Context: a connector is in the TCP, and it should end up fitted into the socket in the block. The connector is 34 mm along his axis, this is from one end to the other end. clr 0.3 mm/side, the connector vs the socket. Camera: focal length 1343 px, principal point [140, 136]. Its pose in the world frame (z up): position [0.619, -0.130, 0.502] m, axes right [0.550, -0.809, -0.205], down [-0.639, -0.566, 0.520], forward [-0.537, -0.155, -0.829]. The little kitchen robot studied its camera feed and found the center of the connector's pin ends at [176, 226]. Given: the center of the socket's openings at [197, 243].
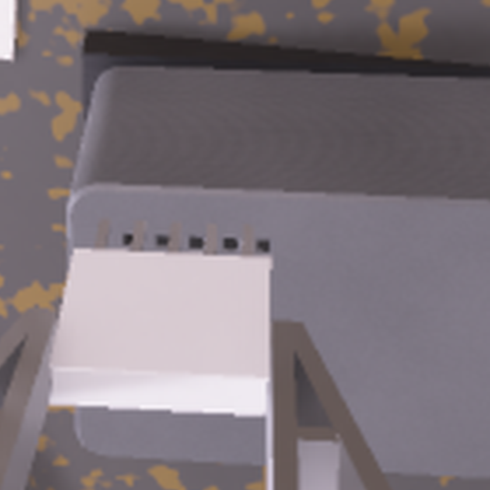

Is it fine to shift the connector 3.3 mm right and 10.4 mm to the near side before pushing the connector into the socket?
Not yet. That move goes the wrong way. Move the connector 3.3 mm right and 10.4 mm to the far side. Then slide it straight in.

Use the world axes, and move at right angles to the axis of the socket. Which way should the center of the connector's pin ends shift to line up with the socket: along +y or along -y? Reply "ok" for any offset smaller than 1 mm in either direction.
-y

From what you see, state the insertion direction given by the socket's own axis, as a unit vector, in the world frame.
[-0.07, 0.10, -0.99]

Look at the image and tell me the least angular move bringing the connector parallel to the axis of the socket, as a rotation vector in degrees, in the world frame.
[0, 0, 0]

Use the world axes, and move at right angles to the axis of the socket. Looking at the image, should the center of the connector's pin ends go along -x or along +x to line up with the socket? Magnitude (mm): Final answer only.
7.3 mm -x

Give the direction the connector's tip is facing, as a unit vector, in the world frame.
[-0.07, 0.10, -0.99]
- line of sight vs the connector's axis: 36°
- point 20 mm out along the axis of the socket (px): [189, 329]

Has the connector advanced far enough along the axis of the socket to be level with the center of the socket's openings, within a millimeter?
no
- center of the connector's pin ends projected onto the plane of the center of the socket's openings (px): [180, 185]
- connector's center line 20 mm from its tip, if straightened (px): [166, 316]
